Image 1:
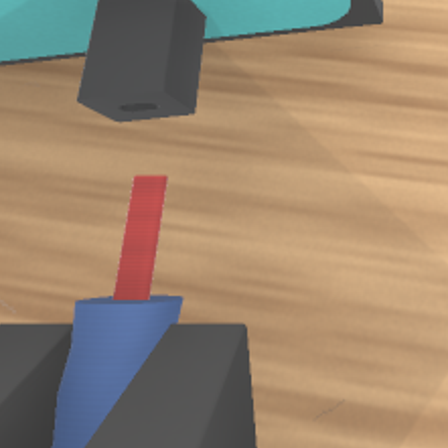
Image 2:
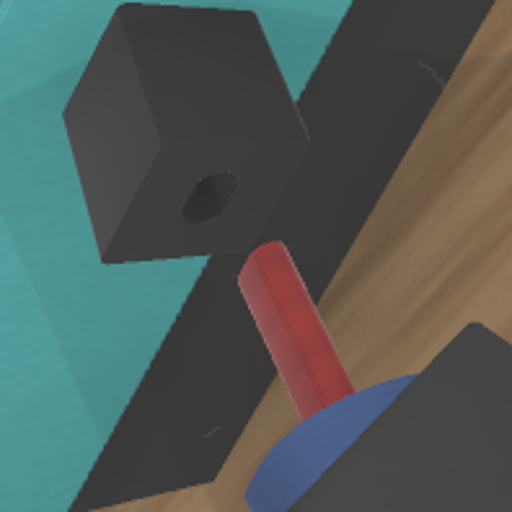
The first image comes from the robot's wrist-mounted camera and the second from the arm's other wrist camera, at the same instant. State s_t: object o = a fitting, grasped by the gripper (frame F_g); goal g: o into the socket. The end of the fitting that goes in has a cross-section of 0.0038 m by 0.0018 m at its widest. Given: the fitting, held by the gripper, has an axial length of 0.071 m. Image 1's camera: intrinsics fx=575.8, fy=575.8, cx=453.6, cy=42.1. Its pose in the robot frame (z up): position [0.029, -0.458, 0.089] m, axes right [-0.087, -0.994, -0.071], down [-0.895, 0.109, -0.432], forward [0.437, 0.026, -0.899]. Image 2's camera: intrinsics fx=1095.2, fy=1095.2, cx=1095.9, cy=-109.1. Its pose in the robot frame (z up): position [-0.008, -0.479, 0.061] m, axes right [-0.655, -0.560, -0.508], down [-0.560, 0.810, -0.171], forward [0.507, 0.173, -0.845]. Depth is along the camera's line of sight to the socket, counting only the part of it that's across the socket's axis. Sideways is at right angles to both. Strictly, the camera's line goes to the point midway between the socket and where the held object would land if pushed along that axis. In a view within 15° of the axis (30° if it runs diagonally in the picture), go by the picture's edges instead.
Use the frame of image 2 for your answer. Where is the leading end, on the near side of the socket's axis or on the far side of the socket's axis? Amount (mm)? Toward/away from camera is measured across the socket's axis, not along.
3 mm to the near side
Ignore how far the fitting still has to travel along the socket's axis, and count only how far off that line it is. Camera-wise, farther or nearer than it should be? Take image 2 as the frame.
Nearer
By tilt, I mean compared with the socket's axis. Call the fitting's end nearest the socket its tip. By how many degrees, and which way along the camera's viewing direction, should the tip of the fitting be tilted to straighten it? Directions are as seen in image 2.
8° away from the camera
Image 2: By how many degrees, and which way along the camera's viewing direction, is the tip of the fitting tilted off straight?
8° toward the camera
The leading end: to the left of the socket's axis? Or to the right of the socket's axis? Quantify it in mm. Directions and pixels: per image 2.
1 mm right
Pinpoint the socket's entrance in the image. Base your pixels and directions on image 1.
(138,107)
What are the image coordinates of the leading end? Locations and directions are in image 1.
(151,175)
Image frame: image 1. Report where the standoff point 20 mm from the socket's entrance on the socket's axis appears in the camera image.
(109,289)
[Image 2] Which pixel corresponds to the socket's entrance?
(209,198)
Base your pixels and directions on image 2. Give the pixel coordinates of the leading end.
(260,262)
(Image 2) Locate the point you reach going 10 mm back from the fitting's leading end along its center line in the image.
(325,398)
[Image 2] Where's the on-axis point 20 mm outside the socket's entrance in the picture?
(297,451)
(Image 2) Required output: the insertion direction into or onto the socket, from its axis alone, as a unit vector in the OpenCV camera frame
[-0.66, -0.56, 0.51]
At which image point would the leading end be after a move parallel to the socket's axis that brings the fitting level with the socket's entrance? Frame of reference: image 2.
(225,165)
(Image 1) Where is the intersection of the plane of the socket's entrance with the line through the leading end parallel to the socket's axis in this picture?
(161,104)
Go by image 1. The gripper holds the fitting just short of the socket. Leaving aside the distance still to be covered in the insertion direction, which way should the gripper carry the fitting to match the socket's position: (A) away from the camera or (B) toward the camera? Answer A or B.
A
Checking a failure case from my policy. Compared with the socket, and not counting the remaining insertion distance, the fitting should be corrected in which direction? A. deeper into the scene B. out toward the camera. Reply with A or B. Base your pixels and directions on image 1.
A
